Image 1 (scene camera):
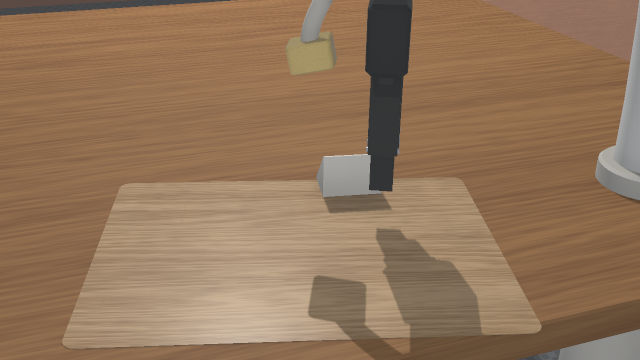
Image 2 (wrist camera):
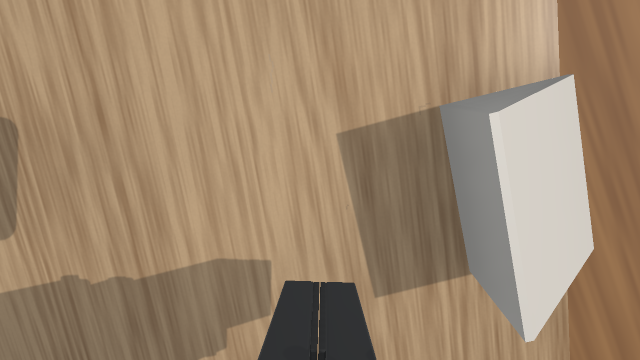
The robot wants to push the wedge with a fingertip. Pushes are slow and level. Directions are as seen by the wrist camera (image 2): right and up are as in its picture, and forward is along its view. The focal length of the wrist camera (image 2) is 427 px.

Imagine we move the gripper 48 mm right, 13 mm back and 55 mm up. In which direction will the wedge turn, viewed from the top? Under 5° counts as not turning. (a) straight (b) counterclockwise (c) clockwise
c

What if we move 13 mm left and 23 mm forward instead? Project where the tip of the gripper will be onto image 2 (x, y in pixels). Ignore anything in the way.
(276, 293)

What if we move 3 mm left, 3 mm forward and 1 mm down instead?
(308, 317)
